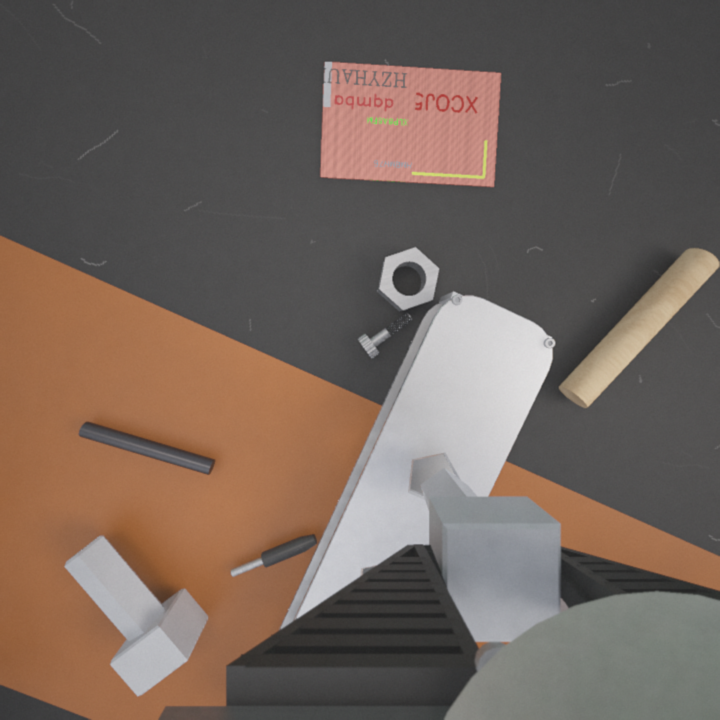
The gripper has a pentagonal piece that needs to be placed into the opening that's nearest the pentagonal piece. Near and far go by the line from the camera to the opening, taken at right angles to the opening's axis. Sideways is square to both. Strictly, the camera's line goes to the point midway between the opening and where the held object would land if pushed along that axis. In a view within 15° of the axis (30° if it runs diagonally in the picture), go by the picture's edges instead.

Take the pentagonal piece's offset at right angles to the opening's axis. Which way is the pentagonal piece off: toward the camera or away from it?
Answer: Away from the camera, 1.3 mm.
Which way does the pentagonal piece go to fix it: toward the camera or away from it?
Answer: Toward the camera, 1.3 mm.
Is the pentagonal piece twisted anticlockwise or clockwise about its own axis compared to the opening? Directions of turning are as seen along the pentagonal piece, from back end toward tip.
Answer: anticlockwise
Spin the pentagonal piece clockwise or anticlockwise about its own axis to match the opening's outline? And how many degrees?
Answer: clockwise, 24°
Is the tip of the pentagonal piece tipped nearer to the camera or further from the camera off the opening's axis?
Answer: further
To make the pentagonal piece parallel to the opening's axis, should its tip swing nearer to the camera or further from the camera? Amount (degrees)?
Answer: nearer, 4°
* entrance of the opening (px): (433, 478)
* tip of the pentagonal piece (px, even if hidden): (443, 491)
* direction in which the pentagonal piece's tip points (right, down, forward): [0.00, 0.00, 1.00]
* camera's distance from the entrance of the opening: 18.9 cm
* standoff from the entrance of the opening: 13.7 mm
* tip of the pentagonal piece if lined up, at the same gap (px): (440, 490)
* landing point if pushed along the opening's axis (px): (436, 479)
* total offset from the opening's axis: 1.5 mm
